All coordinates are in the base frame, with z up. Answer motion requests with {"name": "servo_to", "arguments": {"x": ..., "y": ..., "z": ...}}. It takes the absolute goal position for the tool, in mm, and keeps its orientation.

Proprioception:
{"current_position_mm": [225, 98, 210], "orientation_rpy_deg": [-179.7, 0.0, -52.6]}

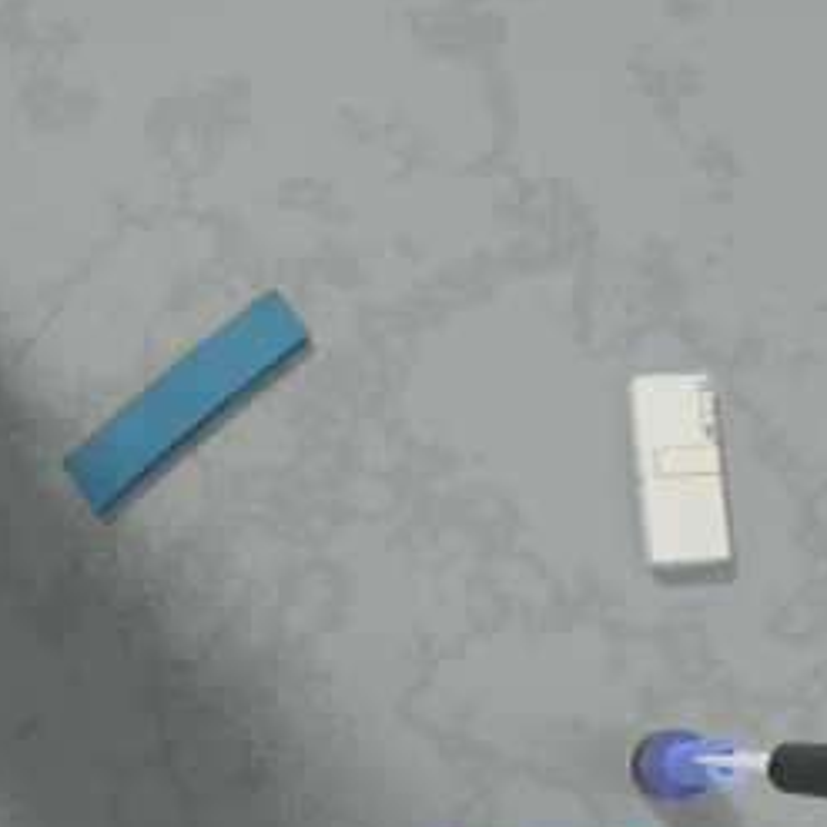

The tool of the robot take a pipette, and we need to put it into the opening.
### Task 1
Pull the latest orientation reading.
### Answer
[-179.7, 0.0, -52.6]
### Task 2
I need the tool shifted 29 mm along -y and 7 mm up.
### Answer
{"name": "servo_to", "arguments": {"x": 225, "y": 69, "z": 217}}
